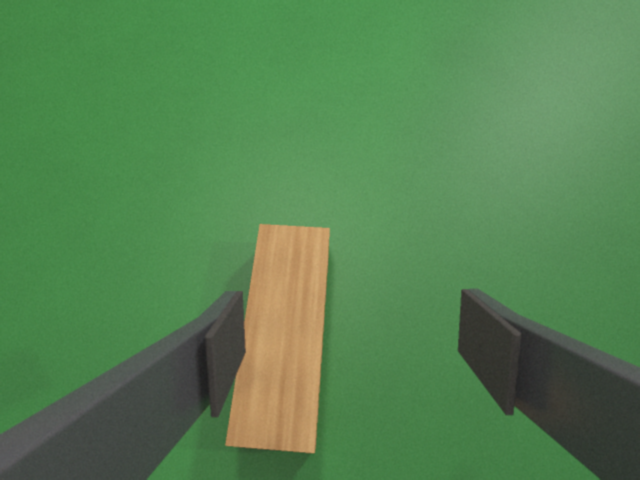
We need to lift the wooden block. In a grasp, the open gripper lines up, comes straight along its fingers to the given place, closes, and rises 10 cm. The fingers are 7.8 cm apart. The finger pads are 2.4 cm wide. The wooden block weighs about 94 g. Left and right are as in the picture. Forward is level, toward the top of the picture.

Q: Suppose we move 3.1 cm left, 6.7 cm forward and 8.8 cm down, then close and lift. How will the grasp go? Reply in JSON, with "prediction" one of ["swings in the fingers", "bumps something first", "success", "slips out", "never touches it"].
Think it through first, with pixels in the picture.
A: Open fingertips: [232, 248] and [351, 246]
Their height above the table: 1.5 cm
Way in: clear.
The fingers overlap it by 2.5 cm from their tips.
Width at the pads: 4.5 cm
Once gripped, the pads press on it head-on.
Weight: about 94 g
Center of mass: [286, 329]
The pads can hold that.
Answer: {"prediction": "success"}
